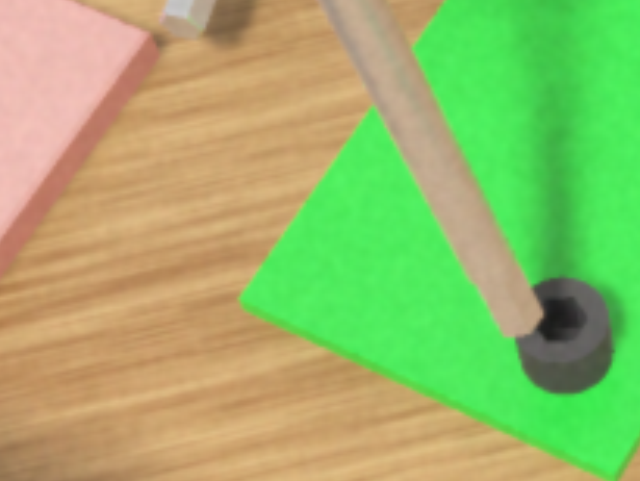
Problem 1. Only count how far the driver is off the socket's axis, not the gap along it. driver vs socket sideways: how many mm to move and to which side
5 mm, right
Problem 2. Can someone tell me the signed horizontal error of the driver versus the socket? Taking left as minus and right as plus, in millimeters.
-5 mm
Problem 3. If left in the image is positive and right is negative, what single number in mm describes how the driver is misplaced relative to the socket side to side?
+5 mm
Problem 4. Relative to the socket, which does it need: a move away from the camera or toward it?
away
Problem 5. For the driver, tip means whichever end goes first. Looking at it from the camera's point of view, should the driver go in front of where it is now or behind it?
behind
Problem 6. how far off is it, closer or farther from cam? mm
closer, 3 mm
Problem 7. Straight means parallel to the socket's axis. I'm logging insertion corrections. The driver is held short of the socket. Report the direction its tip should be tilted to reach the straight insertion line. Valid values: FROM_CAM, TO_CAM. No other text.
FROM_CAM
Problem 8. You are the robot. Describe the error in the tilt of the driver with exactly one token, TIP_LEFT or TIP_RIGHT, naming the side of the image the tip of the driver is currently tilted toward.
TIP_RIGHT
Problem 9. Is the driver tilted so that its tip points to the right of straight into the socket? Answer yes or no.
yes
